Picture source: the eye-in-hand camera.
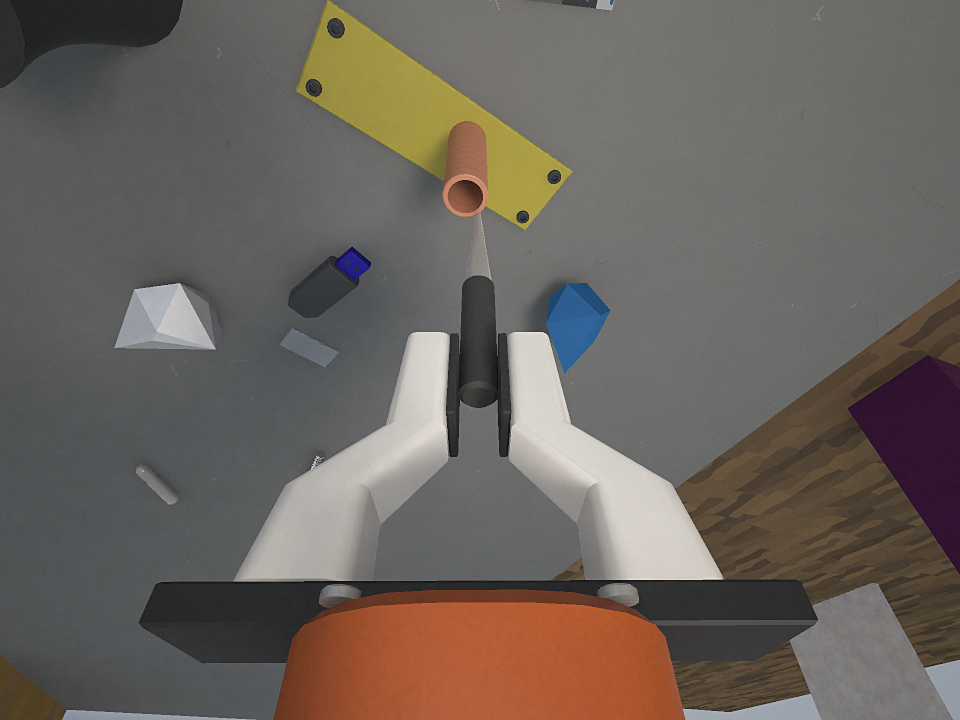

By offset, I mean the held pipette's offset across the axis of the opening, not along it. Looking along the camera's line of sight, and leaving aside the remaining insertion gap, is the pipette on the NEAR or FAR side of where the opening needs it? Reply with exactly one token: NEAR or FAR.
FAR

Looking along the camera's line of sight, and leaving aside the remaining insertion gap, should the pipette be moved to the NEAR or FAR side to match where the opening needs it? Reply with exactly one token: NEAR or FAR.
NEAR

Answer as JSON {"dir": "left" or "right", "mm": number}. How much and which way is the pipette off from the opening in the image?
{"dir": "right", "mm": 4}
